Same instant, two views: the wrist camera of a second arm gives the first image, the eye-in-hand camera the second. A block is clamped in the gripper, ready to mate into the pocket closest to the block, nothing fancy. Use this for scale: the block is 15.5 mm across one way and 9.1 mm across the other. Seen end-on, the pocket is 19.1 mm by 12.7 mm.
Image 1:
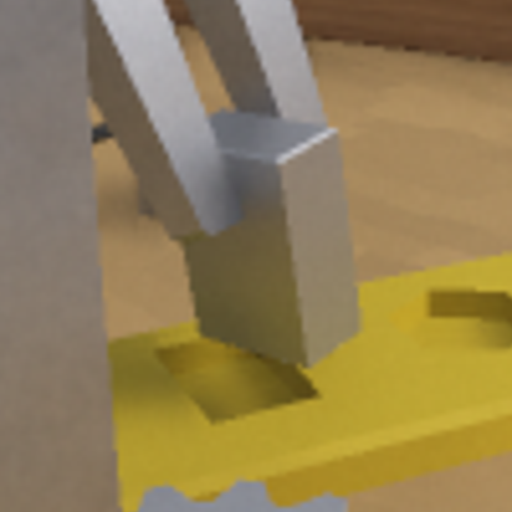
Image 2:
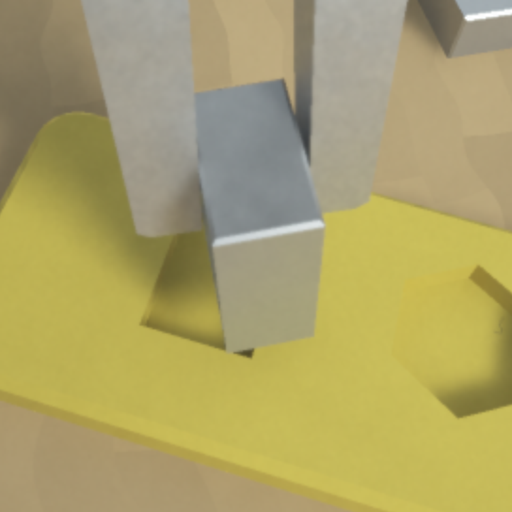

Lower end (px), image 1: (280, 335)
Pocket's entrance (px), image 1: (235, 372)
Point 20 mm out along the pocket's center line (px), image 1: (223, 203)
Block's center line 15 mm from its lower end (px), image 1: (261, 210)
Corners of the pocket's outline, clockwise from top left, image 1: (152, 350), (255, 326), (324, 396), (211, 424)
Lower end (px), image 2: (256, 278)
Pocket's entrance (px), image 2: (221, 264)
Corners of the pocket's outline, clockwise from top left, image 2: (194, 181), (294, 210), (251, 358), (139, 324)
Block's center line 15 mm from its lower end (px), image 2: (253, 207)
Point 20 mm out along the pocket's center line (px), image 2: (230, 172)
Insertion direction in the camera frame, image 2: [-0.08, 0.57, 0.82]
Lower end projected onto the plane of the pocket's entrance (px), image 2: (252, 295)
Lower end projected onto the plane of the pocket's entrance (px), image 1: (282, 372)

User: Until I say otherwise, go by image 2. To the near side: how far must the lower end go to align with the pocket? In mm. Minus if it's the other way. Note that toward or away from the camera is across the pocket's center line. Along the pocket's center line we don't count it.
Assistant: -3

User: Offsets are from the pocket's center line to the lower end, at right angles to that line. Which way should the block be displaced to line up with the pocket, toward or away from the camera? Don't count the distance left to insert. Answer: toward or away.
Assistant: away

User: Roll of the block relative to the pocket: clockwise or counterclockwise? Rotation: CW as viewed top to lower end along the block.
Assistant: Counterclockwise

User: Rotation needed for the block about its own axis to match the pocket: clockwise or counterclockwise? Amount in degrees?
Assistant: 26.6° clockwise

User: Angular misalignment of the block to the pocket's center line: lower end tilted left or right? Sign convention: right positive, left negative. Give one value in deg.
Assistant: 5.7

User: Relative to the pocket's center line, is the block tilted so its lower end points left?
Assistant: No

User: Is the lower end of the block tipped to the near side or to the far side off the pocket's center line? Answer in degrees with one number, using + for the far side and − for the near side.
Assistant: -0.3
